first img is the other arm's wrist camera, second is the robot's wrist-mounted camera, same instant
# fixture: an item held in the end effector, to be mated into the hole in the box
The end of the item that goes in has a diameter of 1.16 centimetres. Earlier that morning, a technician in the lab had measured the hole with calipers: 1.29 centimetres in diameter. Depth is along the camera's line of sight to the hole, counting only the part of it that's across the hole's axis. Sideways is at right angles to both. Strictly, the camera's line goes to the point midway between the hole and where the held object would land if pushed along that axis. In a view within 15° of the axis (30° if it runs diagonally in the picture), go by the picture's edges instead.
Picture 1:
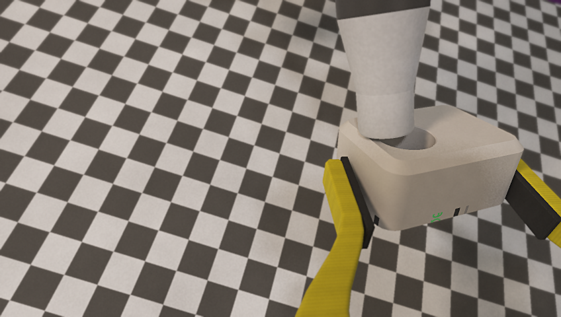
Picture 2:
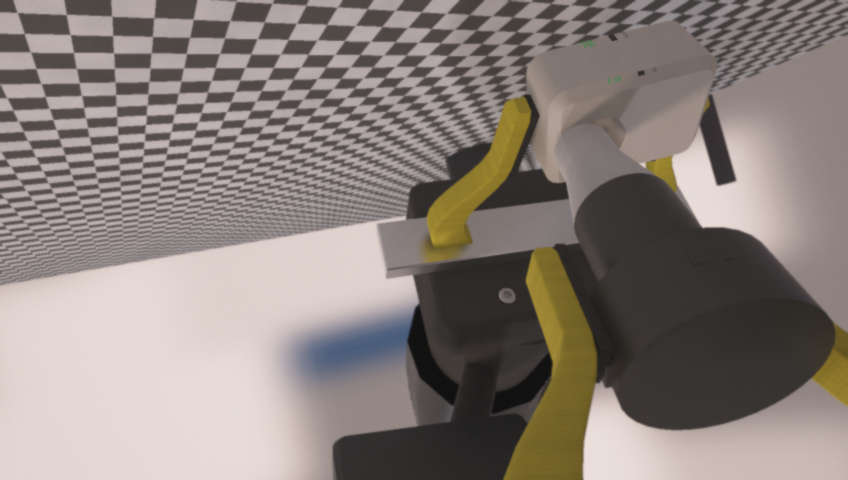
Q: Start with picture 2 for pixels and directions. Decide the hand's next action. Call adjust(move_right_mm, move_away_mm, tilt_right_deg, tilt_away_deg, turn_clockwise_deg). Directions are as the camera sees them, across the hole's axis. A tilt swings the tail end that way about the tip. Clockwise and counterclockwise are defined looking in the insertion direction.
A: adjust(3.1, 3.0, -1, 12, 0)
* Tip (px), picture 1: (385,130)
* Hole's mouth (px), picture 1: (404,135)
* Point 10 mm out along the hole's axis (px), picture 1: (413,91)
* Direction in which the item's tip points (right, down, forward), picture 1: [0.14, 0.93, 0.35]
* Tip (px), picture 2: (580,147)
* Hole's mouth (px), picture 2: (596,143)
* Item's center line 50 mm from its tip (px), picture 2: (696,330)
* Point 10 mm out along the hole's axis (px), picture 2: (616,175)
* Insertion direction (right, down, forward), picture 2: [-0.19, -0.74, 0.64]
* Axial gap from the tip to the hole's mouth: 1 mm
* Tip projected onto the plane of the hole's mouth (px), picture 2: (578,143)
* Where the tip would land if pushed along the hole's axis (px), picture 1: (384,135)
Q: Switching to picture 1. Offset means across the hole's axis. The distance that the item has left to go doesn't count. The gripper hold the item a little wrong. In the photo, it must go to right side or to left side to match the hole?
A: Right side
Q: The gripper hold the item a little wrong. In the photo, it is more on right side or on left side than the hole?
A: Left side
